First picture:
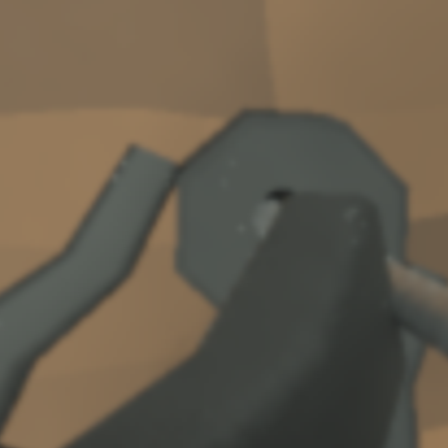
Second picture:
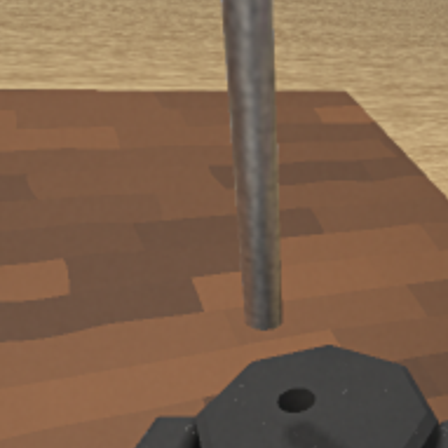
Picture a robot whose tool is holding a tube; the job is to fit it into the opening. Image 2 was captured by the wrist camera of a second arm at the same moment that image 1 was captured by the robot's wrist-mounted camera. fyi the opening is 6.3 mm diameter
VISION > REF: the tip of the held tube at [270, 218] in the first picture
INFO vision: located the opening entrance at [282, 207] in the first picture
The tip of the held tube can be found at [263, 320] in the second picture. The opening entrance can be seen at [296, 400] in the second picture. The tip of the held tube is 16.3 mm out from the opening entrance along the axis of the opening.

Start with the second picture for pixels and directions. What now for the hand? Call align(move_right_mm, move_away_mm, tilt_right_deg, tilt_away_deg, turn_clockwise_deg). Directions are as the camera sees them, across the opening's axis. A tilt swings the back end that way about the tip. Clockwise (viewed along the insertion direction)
align(2.5, 0.4, -8, -1, 0)
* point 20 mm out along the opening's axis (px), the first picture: [289, 220]
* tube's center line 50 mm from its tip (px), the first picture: [348, 264]
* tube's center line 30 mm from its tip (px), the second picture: [252, 95]
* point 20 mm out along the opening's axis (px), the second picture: [276, 294]
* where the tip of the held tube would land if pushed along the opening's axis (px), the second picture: [281, 404]
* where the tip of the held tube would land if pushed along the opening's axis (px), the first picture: [266, 207]
